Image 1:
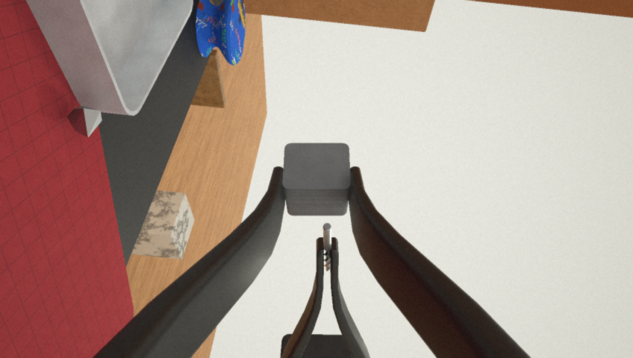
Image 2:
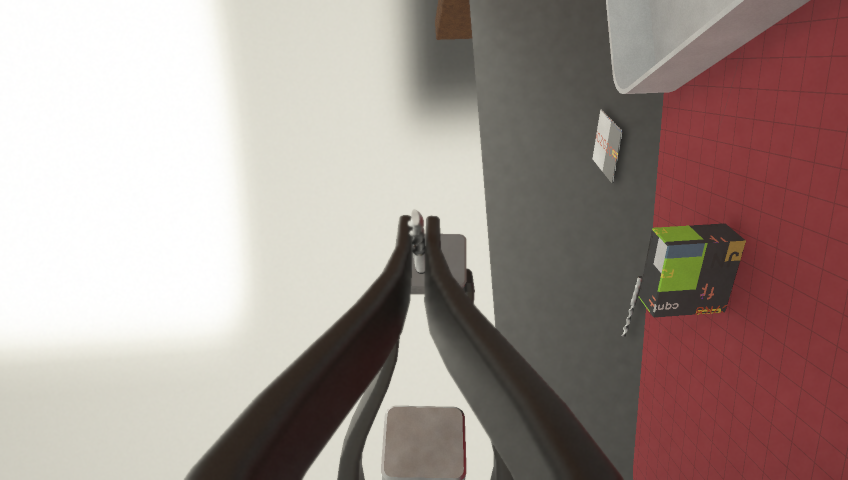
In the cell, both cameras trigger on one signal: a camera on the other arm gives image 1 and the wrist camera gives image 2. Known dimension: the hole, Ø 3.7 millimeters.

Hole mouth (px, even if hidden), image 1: x=327, y=202
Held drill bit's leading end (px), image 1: x=327, y=226
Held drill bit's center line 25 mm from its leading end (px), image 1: x=327, y=249
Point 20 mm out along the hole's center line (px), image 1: x=327, y=225
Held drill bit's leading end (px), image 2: x=421, y=267
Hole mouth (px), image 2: x=421, y=268
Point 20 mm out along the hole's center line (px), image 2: x=421, y=254
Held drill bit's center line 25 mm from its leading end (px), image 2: x=418, y=247
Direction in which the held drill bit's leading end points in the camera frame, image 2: [0.00, 0.23, 0.97]
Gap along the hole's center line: 15.4 mm
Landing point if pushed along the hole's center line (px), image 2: x=421, y=276
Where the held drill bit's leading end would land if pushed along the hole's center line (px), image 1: x=327, y=208
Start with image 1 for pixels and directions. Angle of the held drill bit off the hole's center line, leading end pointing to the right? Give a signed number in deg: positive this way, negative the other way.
-1
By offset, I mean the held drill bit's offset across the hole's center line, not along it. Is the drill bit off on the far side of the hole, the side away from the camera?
No
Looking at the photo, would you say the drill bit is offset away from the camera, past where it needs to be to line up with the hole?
No
